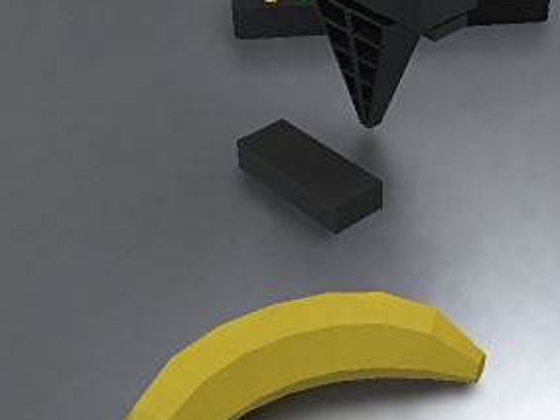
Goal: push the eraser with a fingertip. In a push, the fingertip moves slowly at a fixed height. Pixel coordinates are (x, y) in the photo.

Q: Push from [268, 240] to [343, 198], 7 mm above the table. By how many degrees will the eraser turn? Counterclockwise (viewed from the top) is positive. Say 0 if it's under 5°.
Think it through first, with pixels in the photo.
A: In the photo, it goes mostly right.
The center of mass is at [308, 173].
The push's line passes below the center of mass.
Pushing right, below the center of mass, turns it counterclockwise.
Answer: 22
